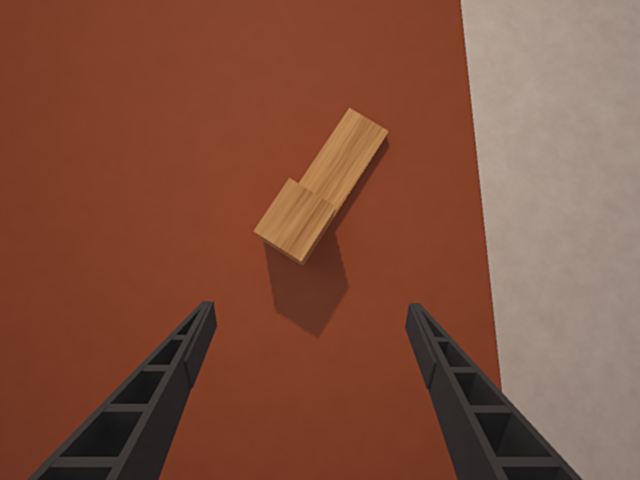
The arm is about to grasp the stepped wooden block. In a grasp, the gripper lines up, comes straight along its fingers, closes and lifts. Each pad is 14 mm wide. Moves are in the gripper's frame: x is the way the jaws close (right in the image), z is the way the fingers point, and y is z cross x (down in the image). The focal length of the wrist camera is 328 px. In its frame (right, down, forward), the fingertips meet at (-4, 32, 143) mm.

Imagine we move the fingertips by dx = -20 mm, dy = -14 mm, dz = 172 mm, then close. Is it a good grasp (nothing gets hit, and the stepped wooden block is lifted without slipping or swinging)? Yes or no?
No

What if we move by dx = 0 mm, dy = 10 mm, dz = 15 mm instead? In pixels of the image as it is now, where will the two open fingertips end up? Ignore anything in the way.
(226, 309) and (396, 310)

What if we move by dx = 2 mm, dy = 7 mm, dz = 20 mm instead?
(233, 299) and (399, 300)
